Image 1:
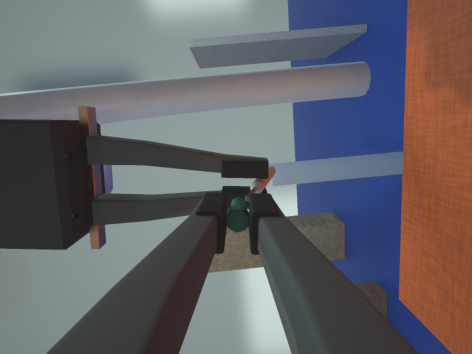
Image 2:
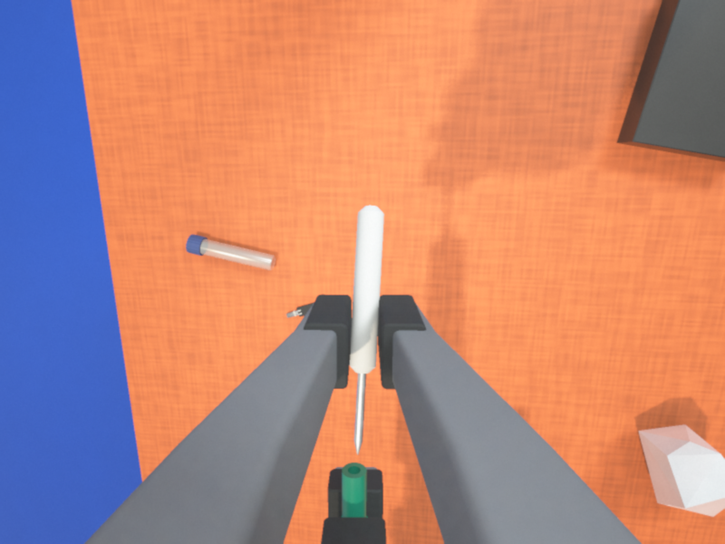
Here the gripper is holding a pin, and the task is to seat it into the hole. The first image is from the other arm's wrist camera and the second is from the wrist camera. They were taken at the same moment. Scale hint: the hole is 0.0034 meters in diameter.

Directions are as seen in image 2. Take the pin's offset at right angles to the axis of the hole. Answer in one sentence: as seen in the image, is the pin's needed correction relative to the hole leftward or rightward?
Its needed correction is leftward.

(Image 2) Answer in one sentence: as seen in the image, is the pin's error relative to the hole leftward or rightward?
Its error is rightward.

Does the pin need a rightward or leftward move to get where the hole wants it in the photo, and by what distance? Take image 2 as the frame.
Leftward, 1.0 mm

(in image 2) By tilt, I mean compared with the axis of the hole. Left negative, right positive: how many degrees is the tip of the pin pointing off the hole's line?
-3°

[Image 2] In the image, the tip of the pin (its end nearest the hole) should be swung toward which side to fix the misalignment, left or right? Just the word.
right

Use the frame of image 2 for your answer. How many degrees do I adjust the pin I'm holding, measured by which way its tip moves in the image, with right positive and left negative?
3°

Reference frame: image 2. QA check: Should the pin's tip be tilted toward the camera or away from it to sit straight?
The tip should be tilted 16° away from the camera.

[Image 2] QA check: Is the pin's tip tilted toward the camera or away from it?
The tip is tilted 16° toward the camera.

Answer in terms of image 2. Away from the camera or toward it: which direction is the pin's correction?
Toward the camera.

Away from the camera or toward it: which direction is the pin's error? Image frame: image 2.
Away from the camera.
